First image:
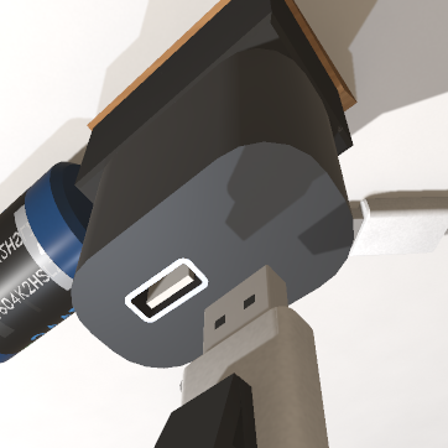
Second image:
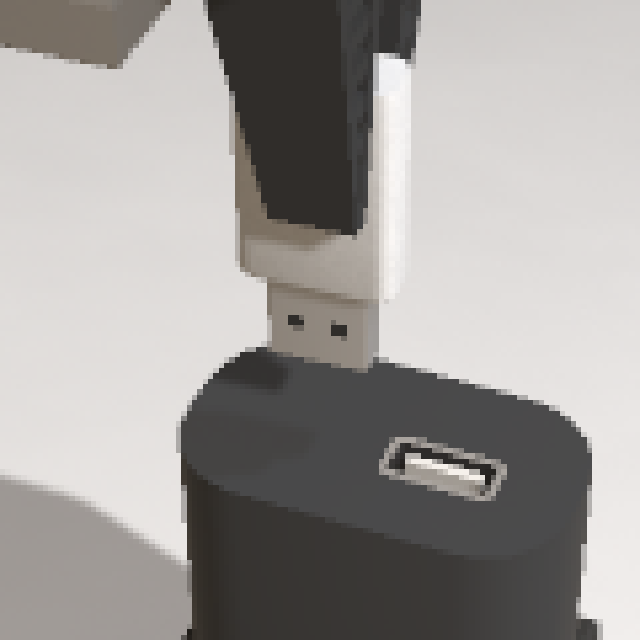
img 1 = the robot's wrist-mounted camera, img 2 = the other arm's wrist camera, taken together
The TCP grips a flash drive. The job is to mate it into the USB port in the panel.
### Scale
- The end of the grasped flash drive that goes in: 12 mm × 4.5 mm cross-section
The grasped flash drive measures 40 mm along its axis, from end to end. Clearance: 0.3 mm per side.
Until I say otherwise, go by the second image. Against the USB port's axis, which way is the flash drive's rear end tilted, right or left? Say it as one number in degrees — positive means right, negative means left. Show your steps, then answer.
Tip at [324, 350]
10 mm back along its center line: [323, 284]
If it were straight, that would be at [323, 284]
The difference has a component of 0.0 px right
At about 8.95 px/mm, that's 0.0 / 8.95 = 0.0 mm
Its rear end leans asin(0.0 / 10) = 0° that way
Final answer: 0
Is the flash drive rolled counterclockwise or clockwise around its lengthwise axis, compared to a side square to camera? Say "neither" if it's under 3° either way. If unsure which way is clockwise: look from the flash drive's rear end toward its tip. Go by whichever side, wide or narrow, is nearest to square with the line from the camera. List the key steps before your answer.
Across its tip, its midline runs from [275, 339] to [374, 361]
Square to the camera, that would run from [272, 351] to [376, 349]
So it's rolled about 20° clockwise
Final answer: Clockwise
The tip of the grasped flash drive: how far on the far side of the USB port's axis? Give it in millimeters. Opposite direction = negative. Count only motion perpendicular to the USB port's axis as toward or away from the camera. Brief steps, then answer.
The second image: tip at [324, 350], USB port at [442, 468]
The first image: tip at [244, 296], USB port at [165, 291]
Let g be the gap along the axis, d the offset away from the second image's camera, and s the offset to the right in the second image
s ≈ -13.8 mm
In the second image it looks 13.3 mm out along the axis: 0.71 g + 0.7 d + 0.03 s = 13.3
In the first image it looks 11.4 mm across the axis (right is positive): 0.93 d - 0.36 s = 11.4
Solving: g = 12.5 mm, d = 6.9 mm
Final answer: 6.9
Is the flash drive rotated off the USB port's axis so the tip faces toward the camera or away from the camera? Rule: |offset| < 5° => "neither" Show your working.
If it were straight, the flash drive would be seen about 48° from end-on
It's seen about 48° from end-on
Its rear end leans 48 - 48 = 0°
Final answer: neither
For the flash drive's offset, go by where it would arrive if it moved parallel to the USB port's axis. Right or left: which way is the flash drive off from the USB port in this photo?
It's off to the left.
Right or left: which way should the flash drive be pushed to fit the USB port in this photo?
It should be pushed to the right.
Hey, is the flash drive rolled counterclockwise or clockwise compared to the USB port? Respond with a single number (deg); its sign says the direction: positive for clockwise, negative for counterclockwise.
-4
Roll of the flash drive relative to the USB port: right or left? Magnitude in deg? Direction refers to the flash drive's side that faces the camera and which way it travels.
Right, 4°
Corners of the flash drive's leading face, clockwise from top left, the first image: [203, 309], [267, 262], [286, 283], [223, 326]
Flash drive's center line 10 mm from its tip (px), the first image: [245, 342]
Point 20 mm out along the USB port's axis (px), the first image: [156, 374]
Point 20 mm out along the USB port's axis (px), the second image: [446, 341]
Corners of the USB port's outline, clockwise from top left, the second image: [401, 441], [499, 467], [485, 496], [385, 468]
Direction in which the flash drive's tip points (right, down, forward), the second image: [-0.10, 0.77, 0.63]
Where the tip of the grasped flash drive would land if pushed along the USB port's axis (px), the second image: [325, 428]
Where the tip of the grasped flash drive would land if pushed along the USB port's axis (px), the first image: [243, 247]
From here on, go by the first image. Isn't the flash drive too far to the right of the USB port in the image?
Yes
